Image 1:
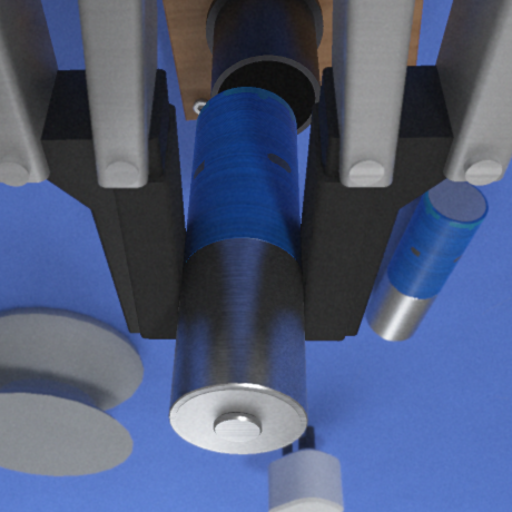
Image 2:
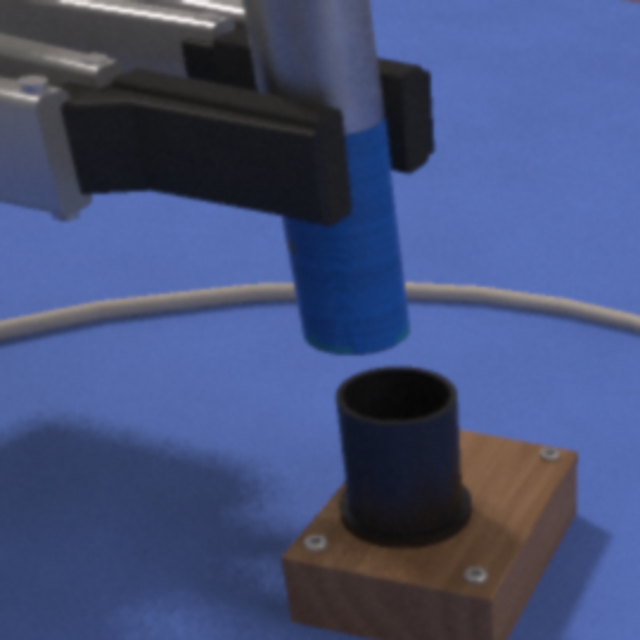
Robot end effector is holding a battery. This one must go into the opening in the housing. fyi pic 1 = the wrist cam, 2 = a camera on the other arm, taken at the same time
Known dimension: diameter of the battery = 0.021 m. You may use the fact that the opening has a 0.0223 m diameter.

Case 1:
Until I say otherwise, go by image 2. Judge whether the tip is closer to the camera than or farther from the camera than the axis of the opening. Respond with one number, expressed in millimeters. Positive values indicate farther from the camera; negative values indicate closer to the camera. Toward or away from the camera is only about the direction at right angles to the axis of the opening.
-1.1
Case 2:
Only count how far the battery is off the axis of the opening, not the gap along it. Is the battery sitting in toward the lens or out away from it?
in
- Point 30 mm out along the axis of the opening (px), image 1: (267, 198)
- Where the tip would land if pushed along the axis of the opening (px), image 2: (364, 398)
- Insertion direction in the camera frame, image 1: [0.05, -0.80, 0.60]
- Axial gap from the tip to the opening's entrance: 14.6 mm
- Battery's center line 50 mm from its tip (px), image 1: (240, 317)
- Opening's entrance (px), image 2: (396, 394)
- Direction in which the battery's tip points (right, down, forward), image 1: [0.06, -0.77, 0.63]
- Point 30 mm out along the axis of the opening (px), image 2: (385, 255)
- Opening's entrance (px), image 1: (265, 102)
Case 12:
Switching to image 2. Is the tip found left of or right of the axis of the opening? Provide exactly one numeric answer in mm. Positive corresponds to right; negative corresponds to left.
-6.7
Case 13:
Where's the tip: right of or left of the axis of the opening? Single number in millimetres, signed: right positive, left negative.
-6.7
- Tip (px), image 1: (246, 127)
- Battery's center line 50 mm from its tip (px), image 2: (316, 66)
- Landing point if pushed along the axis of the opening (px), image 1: (246, 83)
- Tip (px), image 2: (357, 332)
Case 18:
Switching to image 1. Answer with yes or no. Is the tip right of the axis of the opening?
No
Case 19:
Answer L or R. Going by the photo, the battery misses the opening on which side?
L
